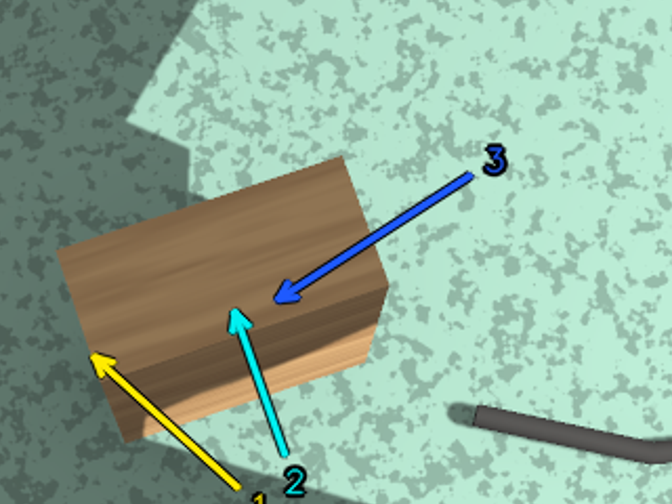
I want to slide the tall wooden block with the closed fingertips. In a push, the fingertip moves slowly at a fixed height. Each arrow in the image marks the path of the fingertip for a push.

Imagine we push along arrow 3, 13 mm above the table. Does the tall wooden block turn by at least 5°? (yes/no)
no
